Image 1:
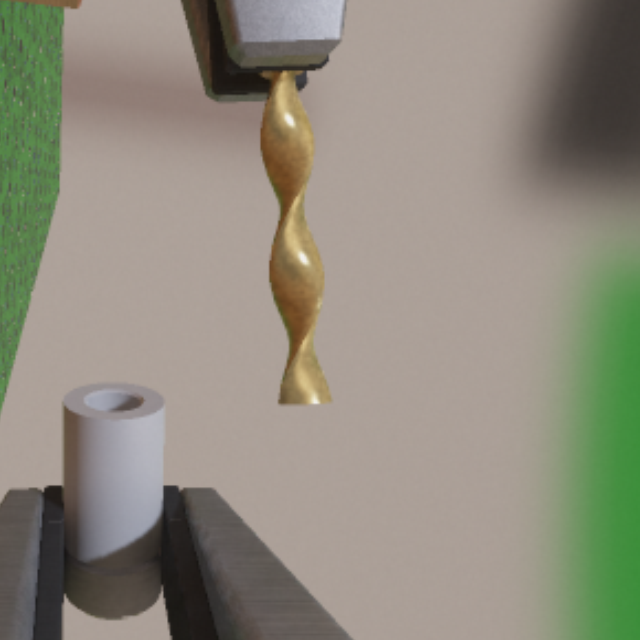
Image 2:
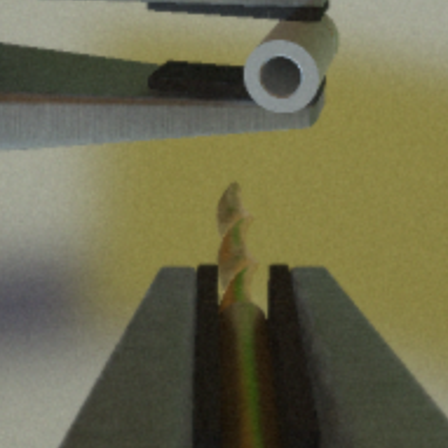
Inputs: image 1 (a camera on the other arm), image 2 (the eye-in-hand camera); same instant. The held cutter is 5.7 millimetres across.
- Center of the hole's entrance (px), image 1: [113, 400]
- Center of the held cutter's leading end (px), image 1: [305, 403]
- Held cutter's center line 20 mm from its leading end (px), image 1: [292, 213]
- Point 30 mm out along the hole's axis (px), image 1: [116, 130]
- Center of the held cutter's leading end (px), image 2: [234, 199]
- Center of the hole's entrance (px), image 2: [280, 76]
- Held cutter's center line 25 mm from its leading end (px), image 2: [239, 277]
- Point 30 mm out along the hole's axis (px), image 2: [230, 150]
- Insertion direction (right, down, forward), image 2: [0.23, -0.25, 0.94]
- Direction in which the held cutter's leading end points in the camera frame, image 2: [-0.05, -0.22, 0.98]
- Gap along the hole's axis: 2.1 mm
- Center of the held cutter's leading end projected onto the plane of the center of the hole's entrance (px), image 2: [237, 193]
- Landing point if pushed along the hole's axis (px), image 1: [304, 422]
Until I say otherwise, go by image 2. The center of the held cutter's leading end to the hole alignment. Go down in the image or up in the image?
Up
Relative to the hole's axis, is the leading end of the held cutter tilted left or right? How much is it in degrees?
16 deg left
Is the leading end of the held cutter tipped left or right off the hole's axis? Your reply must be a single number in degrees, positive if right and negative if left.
-16
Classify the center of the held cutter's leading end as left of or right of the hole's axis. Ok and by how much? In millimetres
6.8 mm left
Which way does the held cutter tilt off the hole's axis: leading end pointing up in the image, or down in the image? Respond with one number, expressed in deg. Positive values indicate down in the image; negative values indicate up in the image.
2
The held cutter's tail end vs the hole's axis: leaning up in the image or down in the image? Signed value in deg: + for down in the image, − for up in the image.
-2
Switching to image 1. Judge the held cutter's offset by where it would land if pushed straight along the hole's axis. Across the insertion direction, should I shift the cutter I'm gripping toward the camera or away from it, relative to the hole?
I should shift it away from the camera.
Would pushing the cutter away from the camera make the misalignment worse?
No
